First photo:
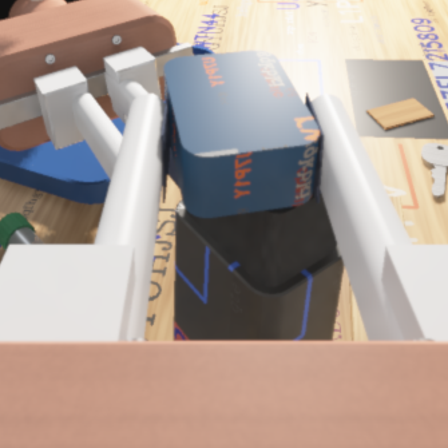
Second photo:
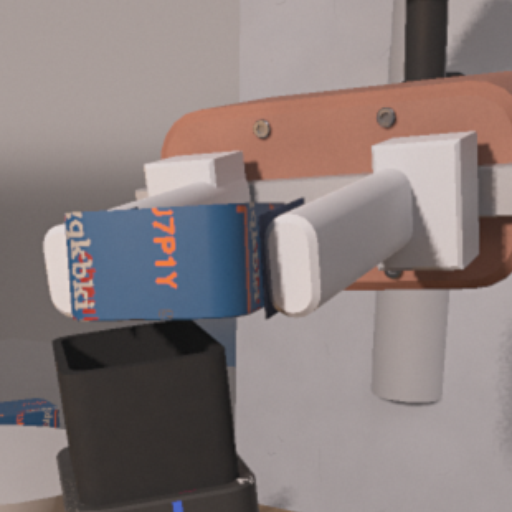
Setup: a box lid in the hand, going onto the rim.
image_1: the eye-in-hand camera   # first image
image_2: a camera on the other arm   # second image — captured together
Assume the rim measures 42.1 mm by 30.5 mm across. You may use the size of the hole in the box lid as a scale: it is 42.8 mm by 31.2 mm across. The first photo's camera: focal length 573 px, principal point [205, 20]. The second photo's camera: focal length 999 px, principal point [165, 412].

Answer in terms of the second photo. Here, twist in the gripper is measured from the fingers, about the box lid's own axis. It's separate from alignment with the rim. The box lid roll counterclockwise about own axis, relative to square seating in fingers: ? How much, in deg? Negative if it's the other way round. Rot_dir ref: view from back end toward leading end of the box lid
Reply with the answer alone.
11
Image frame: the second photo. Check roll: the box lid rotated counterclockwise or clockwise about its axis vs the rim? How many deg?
clockwise, 26 degrees
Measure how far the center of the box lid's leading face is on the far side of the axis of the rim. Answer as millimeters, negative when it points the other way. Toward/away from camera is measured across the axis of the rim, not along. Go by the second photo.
1
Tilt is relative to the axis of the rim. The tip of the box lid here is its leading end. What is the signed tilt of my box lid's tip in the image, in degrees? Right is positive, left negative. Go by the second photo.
-4°
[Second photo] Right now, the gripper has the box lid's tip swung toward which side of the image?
Left
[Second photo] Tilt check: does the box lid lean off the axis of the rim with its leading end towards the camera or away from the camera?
towards
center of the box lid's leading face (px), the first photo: [233, 152]
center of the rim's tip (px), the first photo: [263, 157]
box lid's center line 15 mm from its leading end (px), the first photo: [234, 108]
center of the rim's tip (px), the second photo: [132, 344]
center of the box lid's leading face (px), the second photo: [186, 307]
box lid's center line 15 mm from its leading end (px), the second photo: [182, 229]
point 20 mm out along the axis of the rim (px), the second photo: [118, 242]
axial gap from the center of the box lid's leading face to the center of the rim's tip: 6 mm
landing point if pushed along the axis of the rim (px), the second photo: [189, 335]
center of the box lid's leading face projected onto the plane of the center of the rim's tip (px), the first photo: [232, 169]
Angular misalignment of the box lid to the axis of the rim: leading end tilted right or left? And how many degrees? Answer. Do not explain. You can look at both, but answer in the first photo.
right, 1 degree
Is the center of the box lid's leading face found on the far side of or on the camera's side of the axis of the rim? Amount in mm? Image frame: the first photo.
camera's side, 7 mm
